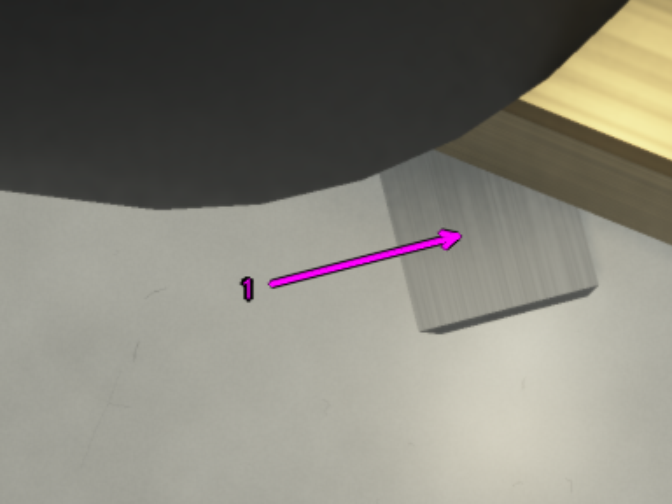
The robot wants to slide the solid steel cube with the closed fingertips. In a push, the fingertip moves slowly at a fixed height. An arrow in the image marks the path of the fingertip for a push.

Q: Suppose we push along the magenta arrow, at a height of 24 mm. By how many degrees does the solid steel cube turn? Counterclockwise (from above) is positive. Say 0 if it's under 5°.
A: 0
